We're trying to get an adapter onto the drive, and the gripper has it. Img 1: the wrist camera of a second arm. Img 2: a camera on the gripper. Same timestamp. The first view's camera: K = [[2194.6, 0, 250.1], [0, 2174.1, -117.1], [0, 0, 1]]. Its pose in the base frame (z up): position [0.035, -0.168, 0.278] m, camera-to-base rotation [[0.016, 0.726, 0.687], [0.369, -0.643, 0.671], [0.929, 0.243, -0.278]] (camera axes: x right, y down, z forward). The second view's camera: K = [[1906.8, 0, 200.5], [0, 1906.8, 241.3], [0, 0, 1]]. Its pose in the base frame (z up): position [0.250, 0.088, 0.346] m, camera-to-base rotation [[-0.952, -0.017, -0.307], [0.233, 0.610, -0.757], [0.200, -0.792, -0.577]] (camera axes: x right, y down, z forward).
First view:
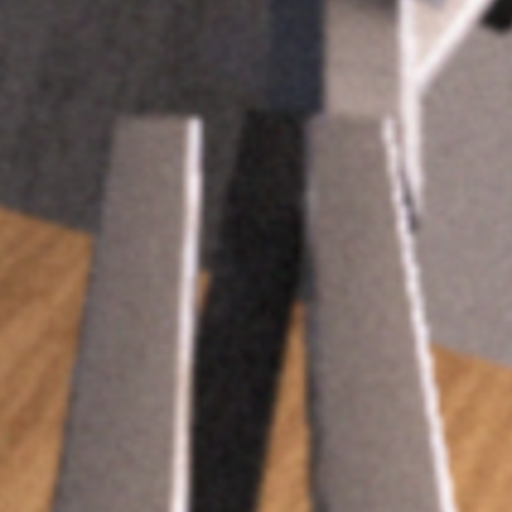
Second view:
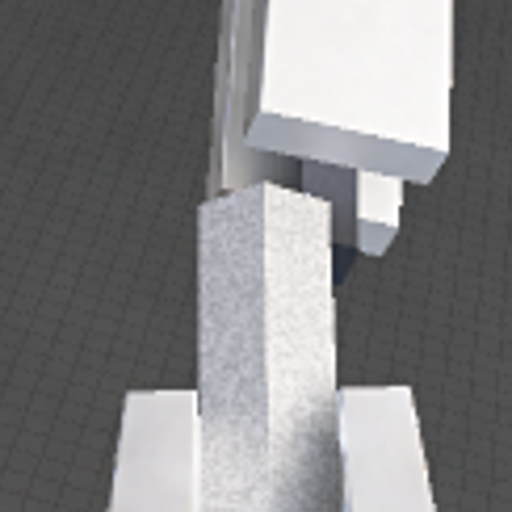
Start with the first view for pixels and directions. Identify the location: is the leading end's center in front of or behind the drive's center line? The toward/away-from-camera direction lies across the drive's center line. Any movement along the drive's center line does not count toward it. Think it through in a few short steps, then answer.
The first view: leading end at (341, 209), drive at (283, 141)
The second view: leading end at (264, 222), drive at (321, 261)
Let g be the gap along the axis, d the offset away from the first view's camera, and s the offset to the right in the first view
s ≈ 6.0 mm
In the first view it looks -4.8 mm out along the axis: 0.61 g - 0.79 d + 0.02 s = -4.8
In the second view it looks -5.7 mm across the axis (right is positive): -0.98 d + 0.19 s = -5.7
Solving: g = 1.0 mm, d = 7.0 mm
=> behind

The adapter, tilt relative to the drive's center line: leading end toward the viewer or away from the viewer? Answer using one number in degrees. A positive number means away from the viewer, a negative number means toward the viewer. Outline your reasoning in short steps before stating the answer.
Leading end at (341, 209)
20 mm back along its center line: (342, 65)
If it were straight, that would be at (362, 77)
The difference has a component of 8.6 px toward the viewer
At about 8.56 px/mm, that's 8.6 / 8.56 = 1.0 mm
Its tail end leans asin(1.0 / 20) = 3° that way, so its leading end points away from the viewer
=> 3

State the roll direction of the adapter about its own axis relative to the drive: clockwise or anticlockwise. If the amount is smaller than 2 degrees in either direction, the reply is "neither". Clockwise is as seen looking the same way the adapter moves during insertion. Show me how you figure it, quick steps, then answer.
Across its leading end, its midline runs from (266, 190) to (416, 229)
Matched to the drive, that would run from (262, 208) to (420, 211)
So it's rolled about 17° anticlockwise
=> anticlockwise

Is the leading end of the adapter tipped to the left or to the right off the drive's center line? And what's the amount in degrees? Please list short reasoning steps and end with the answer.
Leading end at (341, 209)
20 mm back along its center line: (342, 65)
If it were straight, that would be at (362, 77)
The difference has a component of 22.1 px to the left
At about 10.63 px/mm, that's 22.1 / 10.63 = 2.1 mm
Its tail end leans asin(2.1 / 20) = 6° that way, so its leading end points to the right
=> right, 6 degrees

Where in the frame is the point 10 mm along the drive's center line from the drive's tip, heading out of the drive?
(297, 73)

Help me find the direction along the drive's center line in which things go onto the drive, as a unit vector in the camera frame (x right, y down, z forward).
[-0.14, 0.50, -0.85]

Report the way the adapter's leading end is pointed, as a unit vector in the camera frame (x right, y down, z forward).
[-0.04, 0.56, -0.83]

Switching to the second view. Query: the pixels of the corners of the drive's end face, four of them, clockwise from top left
(301, 236), (361, 248), (341, 286), (283, 274)

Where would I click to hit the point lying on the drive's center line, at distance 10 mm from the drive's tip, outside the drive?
(322, 338)

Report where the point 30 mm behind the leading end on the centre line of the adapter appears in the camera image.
(269, 492)

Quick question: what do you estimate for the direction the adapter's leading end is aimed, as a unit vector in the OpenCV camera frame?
[0.00, -0.83, 0.56]

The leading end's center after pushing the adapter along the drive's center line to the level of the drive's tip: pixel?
(264, 215)

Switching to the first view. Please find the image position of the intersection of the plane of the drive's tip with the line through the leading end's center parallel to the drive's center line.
(340, 216)
